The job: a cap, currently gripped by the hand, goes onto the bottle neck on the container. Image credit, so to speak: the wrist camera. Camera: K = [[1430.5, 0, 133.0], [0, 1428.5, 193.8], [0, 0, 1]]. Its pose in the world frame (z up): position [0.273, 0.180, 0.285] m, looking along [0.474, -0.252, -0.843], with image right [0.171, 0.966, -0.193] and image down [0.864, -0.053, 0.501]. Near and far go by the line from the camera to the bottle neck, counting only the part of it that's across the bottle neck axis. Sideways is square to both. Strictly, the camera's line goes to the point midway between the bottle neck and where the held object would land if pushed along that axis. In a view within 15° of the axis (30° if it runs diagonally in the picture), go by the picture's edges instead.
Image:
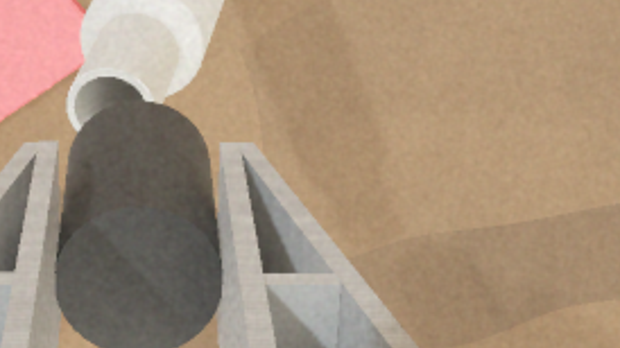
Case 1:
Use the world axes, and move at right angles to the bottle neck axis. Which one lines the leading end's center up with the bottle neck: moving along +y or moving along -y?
-y
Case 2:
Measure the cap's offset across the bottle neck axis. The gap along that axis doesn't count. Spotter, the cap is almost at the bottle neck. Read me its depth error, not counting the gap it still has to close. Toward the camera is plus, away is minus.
+5 mm
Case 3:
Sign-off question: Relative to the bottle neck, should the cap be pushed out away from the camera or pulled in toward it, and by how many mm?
Out away from the camera, 5 mm
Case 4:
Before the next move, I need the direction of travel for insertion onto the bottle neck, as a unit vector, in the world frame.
[0.00, 0.00, -1.00]
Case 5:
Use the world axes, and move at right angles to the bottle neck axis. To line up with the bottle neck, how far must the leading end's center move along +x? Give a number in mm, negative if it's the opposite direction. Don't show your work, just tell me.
1
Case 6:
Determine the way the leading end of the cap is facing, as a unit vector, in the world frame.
[0.07, -0.20, -0.98]
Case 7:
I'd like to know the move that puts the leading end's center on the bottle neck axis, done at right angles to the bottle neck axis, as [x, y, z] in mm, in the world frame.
[1.3, -7.1, 0.0]
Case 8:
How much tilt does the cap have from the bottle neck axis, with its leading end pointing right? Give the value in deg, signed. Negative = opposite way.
-8.0
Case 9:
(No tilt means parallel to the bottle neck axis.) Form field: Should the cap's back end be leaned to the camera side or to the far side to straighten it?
The back end should be leaned 9.6° to the far side.
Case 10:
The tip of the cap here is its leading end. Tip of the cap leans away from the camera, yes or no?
Yes
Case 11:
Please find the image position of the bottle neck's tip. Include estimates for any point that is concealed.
(110, 110)
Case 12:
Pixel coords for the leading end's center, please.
(138, 166)
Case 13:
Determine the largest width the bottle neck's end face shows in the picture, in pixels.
92
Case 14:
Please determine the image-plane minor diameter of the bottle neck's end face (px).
79
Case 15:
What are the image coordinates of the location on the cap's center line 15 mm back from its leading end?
(138, 226)
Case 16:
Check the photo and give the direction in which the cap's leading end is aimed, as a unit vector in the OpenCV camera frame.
[0.00, -0.42, 0.91]
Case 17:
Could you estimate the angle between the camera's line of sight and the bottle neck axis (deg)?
29.7
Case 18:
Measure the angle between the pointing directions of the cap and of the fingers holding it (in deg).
0.0
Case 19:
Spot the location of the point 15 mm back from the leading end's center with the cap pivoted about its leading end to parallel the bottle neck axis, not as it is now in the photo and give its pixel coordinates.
(110, 238)
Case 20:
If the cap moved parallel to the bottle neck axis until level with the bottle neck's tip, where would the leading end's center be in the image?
(166, 96)
